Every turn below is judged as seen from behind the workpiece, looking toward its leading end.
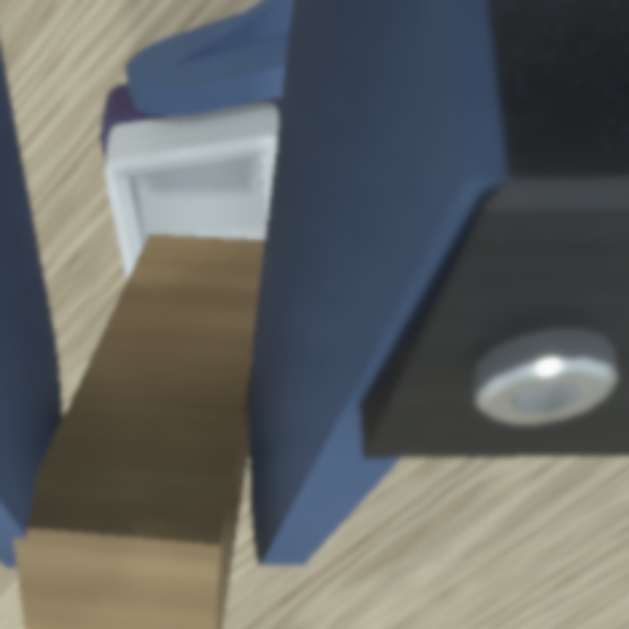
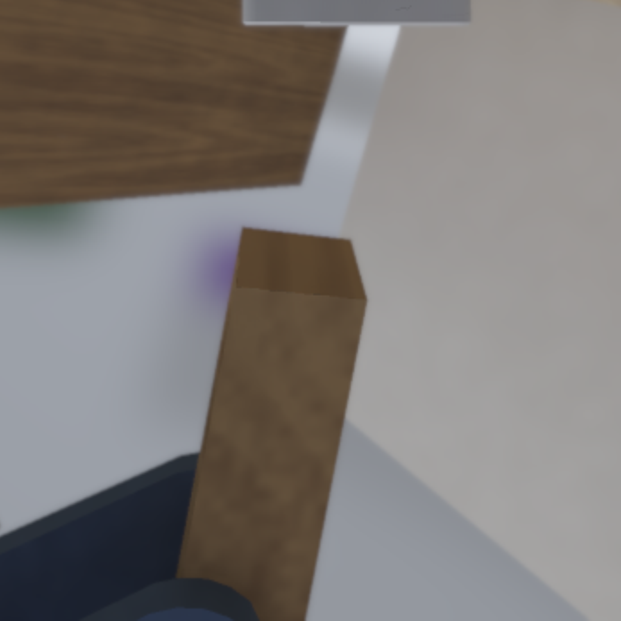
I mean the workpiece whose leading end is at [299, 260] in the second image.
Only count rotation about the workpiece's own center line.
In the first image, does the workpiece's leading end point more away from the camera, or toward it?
Away
